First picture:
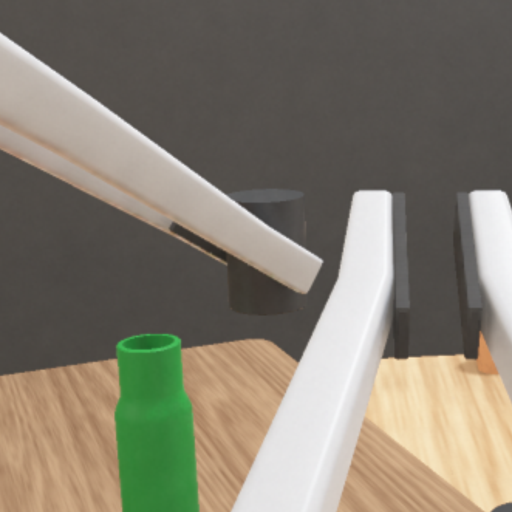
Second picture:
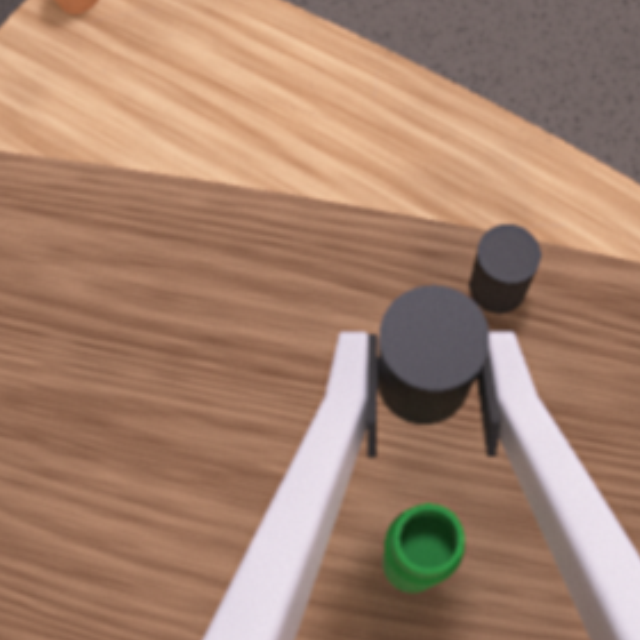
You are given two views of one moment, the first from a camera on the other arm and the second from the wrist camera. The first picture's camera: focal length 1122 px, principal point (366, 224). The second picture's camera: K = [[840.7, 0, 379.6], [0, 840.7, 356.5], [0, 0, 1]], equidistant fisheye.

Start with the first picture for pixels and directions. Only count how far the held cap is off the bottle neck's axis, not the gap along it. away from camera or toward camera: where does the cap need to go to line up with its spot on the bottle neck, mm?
toward camera, 16.0 mm
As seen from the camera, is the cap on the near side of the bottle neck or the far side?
far
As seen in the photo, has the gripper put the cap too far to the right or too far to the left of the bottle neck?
It has put it too far to the right.
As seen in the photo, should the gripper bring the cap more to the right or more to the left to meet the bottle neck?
It should bring it more to the left.
